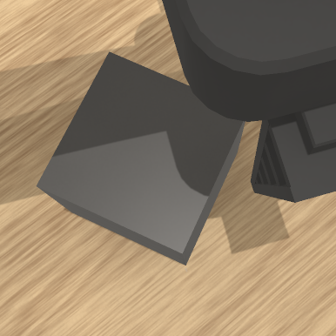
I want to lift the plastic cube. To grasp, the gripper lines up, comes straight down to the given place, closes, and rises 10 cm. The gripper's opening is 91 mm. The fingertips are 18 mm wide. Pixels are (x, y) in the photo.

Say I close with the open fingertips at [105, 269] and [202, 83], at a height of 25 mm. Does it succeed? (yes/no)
yes
